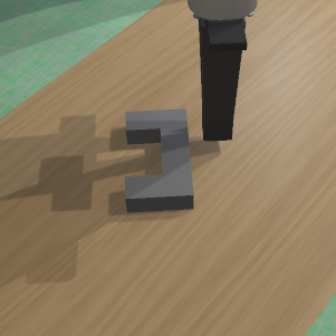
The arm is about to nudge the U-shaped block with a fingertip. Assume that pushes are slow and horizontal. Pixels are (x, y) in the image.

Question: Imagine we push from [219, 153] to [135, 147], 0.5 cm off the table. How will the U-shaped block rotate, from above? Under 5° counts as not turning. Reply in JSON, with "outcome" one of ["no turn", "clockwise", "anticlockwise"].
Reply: {"outcome": "anticlockwise"}
